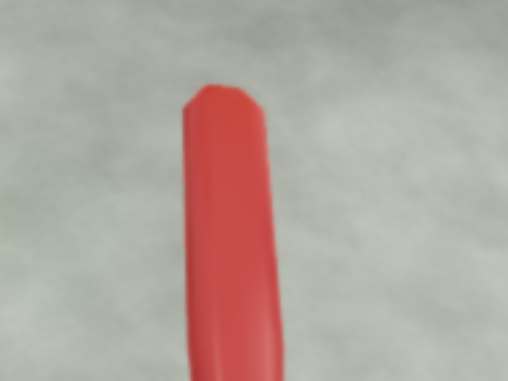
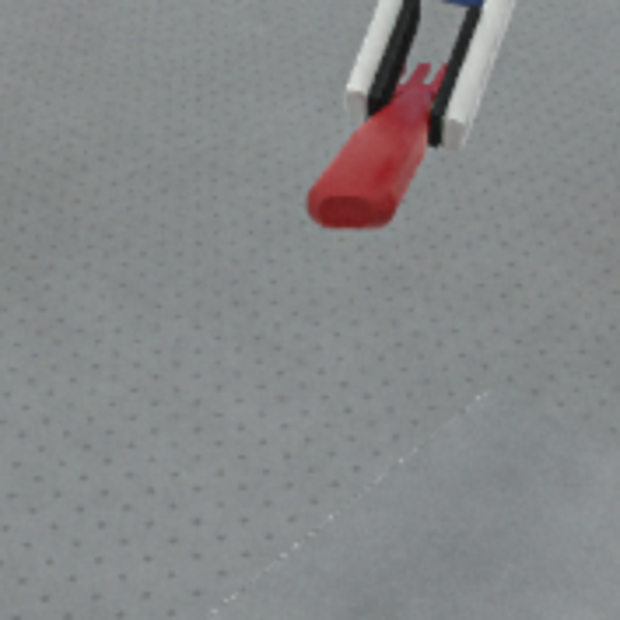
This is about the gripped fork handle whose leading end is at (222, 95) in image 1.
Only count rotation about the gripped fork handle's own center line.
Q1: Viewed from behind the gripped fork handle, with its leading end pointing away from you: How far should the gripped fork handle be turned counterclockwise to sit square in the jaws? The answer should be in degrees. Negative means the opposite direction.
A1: +15

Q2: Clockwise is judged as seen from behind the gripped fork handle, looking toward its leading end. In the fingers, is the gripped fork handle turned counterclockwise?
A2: No

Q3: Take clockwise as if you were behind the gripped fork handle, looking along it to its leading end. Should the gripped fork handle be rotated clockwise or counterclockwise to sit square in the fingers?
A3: Counterclockwise
